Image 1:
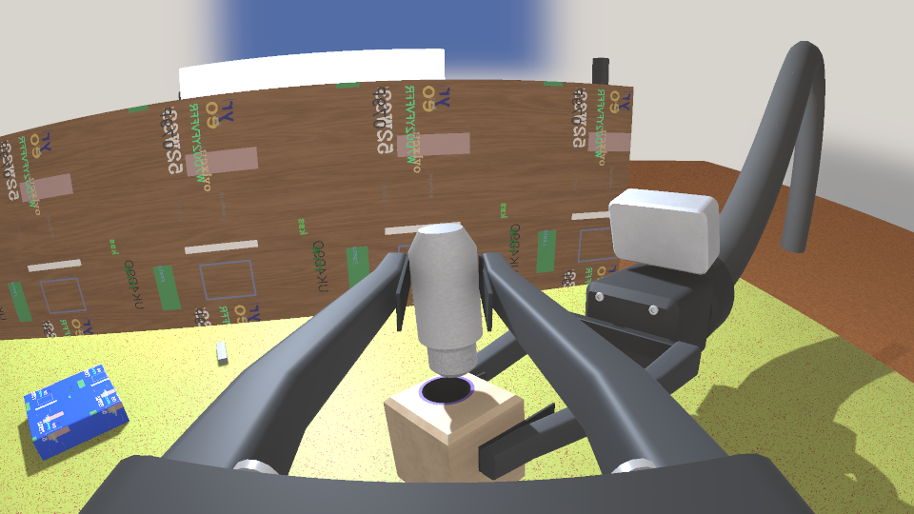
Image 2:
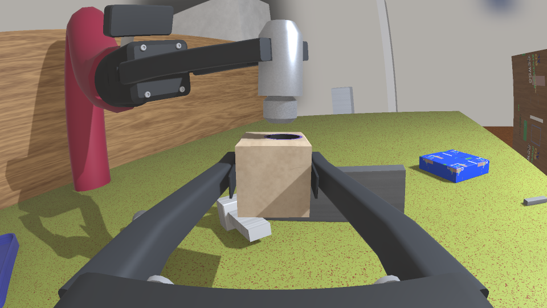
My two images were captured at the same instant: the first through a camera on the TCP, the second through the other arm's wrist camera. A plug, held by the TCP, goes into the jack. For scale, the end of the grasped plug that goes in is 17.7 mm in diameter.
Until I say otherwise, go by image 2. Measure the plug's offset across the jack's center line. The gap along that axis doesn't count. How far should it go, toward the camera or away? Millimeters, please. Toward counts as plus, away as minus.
-3.1 mm
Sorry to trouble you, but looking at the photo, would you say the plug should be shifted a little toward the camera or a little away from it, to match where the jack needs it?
away
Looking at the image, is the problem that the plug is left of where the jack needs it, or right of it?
It's left of it.
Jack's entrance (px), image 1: x=446, y=389
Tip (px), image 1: x=453, y=369
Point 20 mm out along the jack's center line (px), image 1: x=441, y=342
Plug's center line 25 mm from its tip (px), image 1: x=447, y=306
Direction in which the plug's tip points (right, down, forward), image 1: [0.08, 0.96, 0.27]
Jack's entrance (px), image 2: x=283, y=136
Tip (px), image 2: x=280, y=122
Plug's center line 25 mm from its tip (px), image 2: x=280, y=74
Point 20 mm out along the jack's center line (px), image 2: x=283, y=99
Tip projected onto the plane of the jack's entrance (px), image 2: x=280, y=137
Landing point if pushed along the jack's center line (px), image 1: x=455, y=388
